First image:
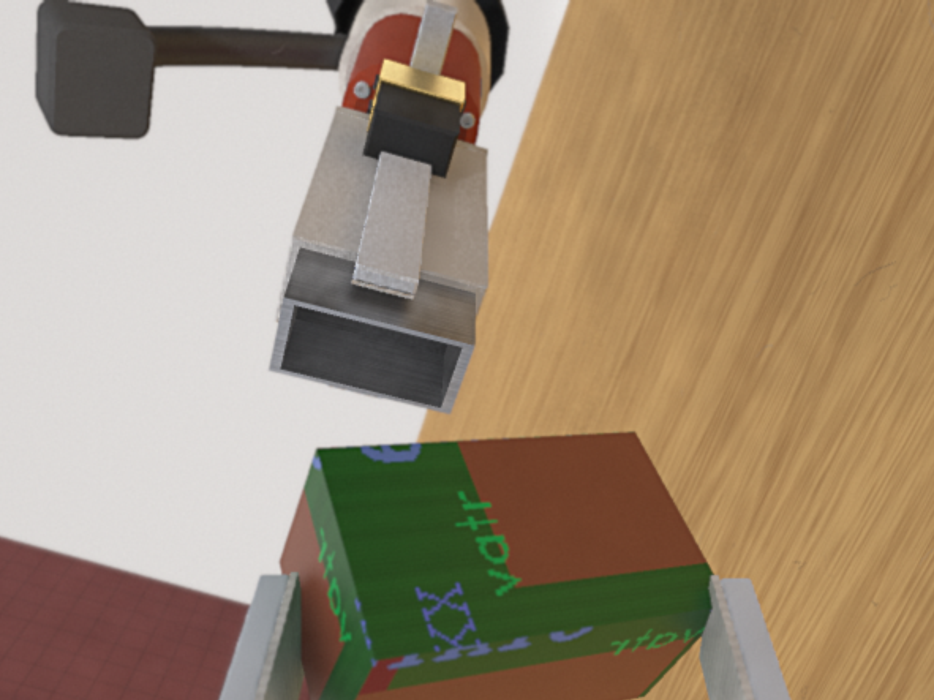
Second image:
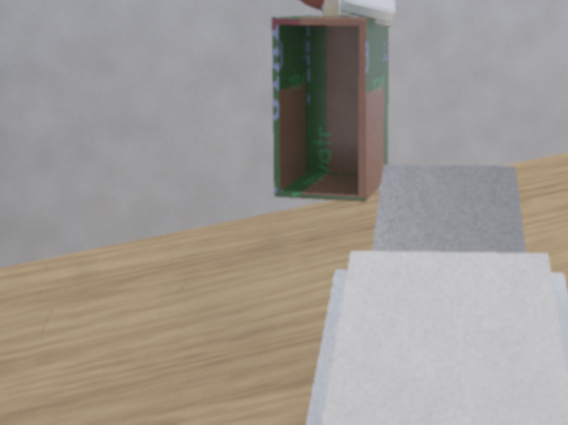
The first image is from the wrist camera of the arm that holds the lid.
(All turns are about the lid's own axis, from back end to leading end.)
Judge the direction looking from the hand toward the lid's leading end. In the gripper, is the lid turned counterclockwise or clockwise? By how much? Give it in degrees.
clockwise, 21.0°
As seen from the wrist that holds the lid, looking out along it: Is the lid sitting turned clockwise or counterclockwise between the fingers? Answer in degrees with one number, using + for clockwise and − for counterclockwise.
21.0
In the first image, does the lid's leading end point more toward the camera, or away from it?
away
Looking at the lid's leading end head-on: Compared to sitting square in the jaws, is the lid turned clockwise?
no
